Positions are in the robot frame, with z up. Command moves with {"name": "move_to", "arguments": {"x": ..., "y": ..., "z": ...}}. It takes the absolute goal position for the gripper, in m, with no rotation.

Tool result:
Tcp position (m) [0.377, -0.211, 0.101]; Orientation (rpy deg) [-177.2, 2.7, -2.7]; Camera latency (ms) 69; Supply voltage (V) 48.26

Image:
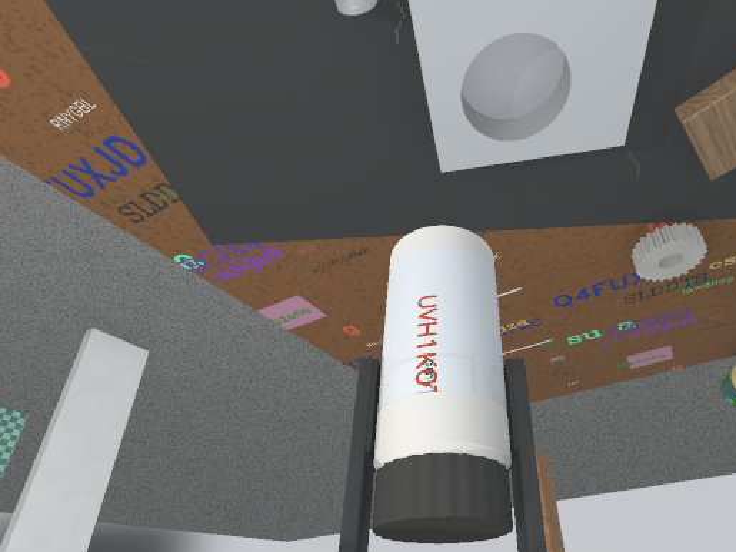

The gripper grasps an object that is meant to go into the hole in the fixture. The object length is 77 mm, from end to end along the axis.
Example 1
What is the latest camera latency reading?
69 ms
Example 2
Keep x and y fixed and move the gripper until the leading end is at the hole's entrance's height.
{"name": "move_to", "arguments": {"x": 0.377, "y": -0.211, "z": 0.052}}
